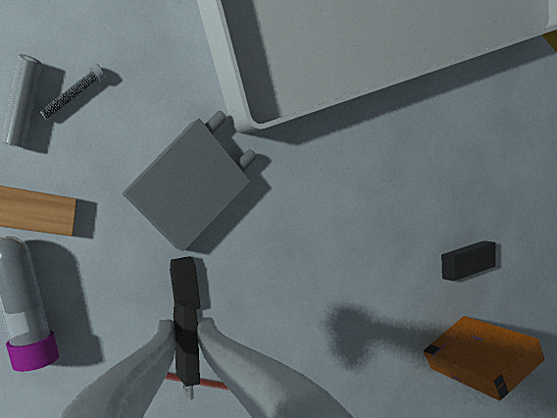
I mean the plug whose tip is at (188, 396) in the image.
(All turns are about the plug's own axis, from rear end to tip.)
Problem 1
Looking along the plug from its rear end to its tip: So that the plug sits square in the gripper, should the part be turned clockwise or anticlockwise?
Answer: clockwise

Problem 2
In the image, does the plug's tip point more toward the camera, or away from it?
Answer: away
